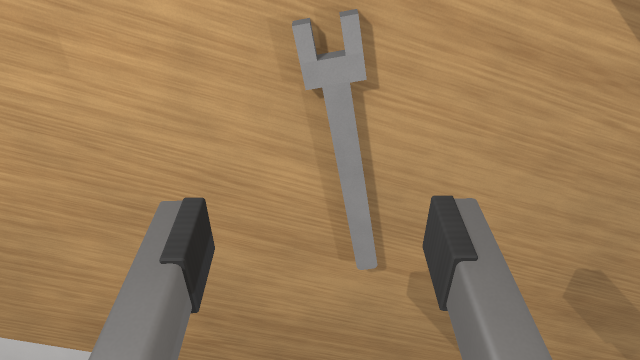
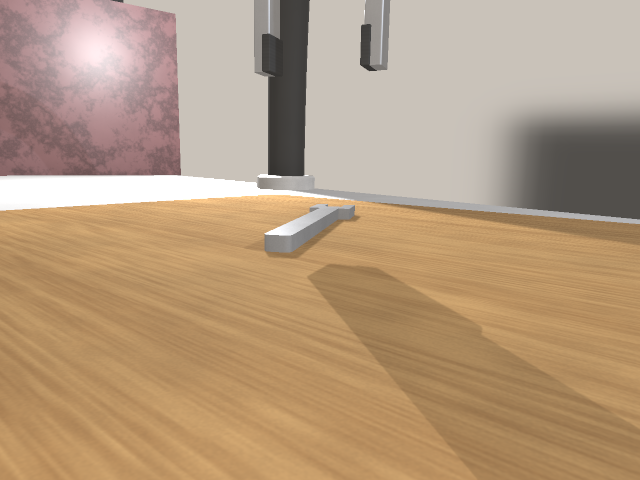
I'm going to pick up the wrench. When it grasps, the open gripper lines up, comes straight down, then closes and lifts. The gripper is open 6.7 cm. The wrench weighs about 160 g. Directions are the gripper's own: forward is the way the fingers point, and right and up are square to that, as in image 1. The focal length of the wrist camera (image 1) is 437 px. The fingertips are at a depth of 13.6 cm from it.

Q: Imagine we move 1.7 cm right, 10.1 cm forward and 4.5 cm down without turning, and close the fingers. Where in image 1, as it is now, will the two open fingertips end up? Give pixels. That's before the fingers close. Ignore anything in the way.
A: (289, 163) and (409, 162)

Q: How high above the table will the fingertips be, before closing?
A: 0.4 cm

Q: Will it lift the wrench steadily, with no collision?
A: Yes.
